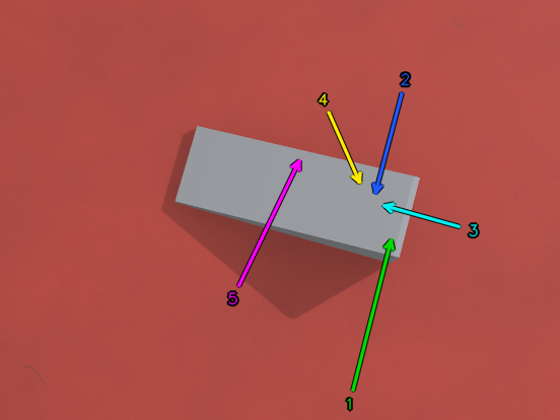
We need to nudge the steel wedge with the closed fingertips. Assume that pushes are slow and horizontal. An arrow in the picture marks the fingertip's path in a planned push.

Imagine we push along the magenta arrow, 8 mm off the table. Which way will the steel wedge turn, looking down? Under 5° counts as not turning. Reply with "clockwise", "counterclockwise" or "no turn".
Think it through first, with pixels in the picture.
The push goes from [238, 285] to [299, 161].
In the picture, it goes mostly up.
The center of mass is at [321, 199].
The push's line passes left of the center of mass.
Pushing up, left of the center of mass, turns it clockwise.
Answer: clockwise
